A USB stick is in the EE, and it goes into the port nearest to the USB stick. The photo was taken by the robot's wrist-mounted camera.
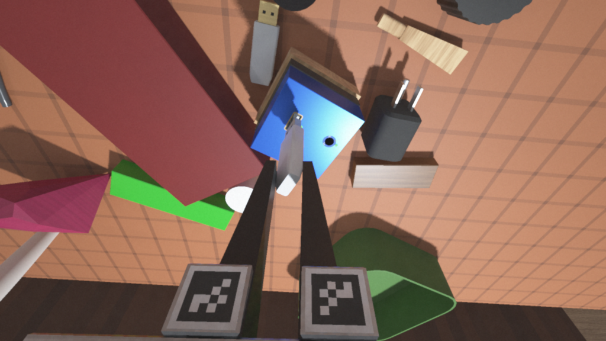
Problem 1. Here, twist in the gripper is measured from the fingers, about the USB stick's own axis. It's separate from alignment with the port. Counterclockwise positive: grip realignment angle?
+29°
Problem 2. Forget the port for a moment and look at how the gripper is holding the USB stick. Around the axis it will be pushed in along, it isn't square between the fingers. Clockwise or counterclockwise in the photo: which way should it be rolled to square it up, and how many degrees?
counterclockwise, 29 degrees
